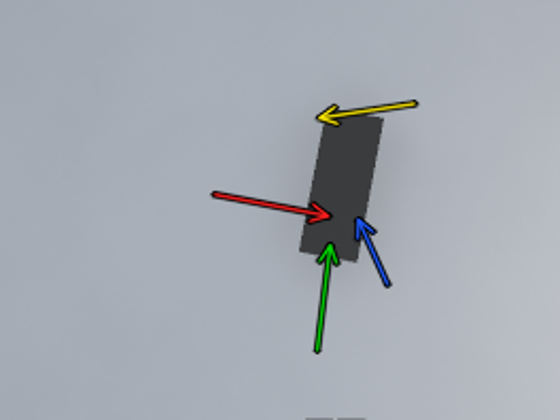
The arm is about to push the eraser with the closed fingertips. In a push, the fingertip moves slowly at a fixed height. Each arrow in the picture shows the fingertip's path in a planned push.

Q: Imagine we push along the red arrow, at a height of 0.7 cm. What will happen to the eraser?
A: It slides, and turns counterclockwise by about 25° (seen from above).
